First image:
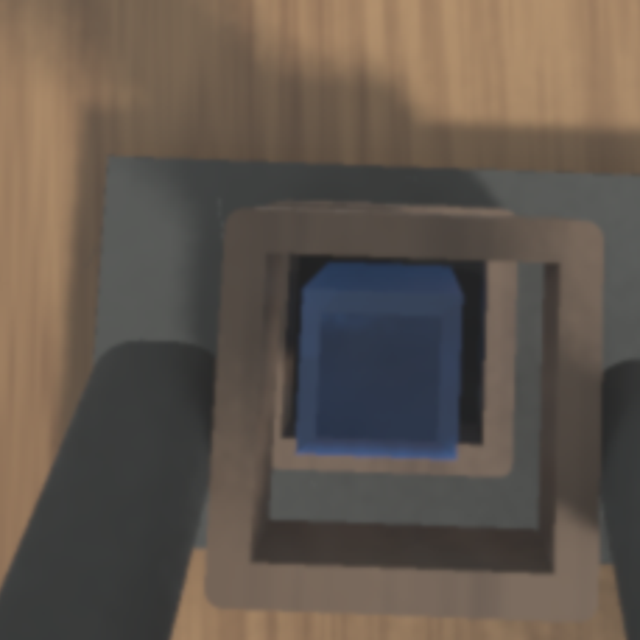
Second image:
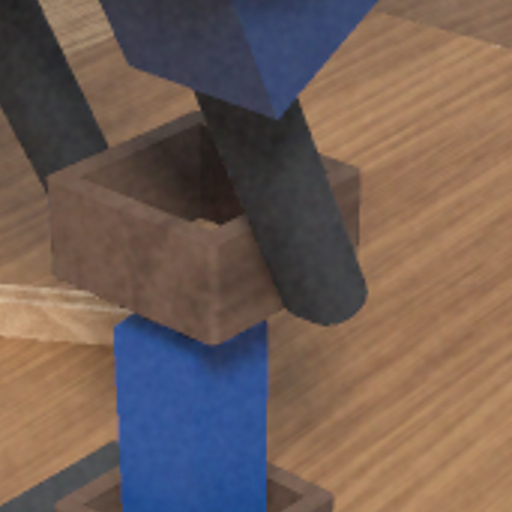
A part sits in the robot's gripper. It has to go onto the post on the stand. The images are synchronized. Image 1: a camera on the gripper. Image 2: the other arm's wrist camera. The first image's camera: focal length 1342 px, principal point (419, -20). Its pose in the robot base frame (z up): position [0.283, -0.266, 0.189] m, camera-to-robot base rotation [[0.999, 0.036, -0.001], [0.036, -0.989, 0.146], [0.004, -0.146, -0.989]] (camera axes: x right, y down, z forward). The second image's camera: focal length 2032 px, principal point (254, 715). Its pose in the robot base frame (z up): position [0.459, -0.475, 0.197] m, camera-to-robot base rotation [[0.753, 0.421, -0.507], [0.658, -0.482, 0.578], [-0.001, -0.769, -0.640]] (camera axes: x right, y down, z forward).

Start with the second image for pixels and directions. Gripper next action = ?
It's lined up and straight, so push it straight on.
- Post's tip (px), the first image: (379, 376)
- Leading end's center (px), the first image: (408, 385)
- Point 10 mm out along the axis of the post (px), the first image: (376, 392)
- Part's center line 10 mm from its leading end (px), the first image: (408, 402)
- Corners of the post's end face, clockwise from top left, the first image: (321, 312), (441, 316), (437, 441), (315, 437)
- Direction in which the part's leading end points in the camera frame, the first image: [0.00, 0.16, 0.99]
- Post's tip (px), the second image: (190, 312)
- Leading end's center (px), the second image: (205, 271)
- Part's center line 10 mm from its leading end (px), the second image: (205, 205)
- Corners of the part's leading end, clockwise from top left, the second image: (48, 276), (198, 203), (362, 267), (214, 349)
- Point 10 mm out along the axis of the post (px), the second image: (188, 248)
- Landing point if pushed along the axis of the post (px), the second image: (206, 317)
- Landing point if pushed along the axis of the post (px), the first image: (408, 373)
